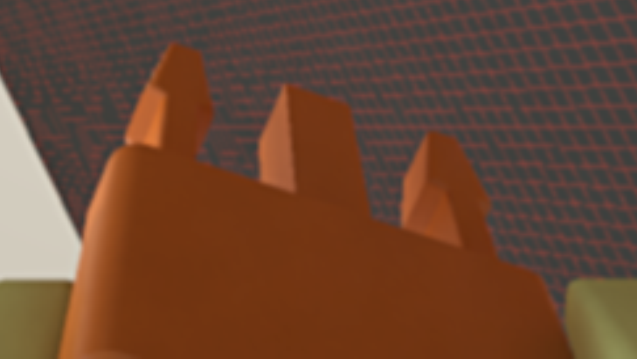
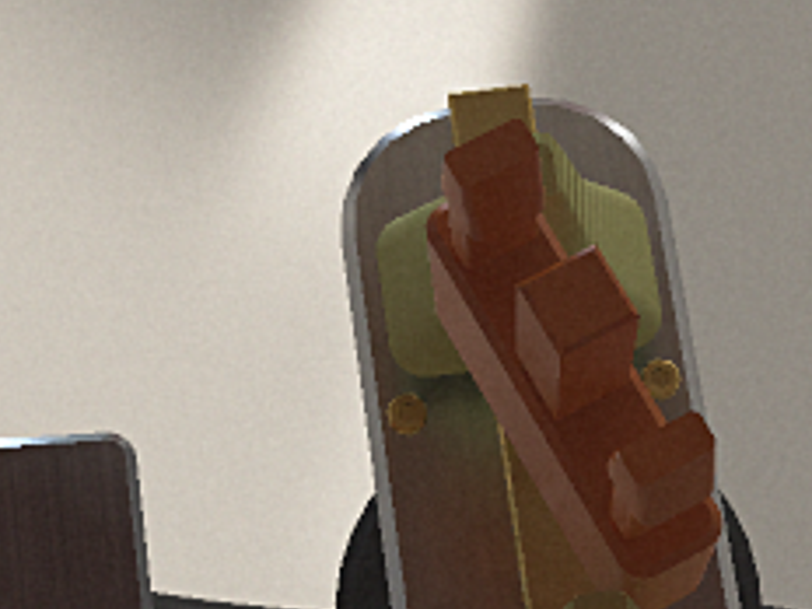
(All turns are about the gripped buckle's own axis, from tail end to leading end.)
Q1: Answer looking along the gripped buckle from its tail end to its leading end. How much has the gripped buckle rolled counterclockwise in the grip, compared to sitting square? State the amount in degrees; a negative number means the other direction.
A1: -21
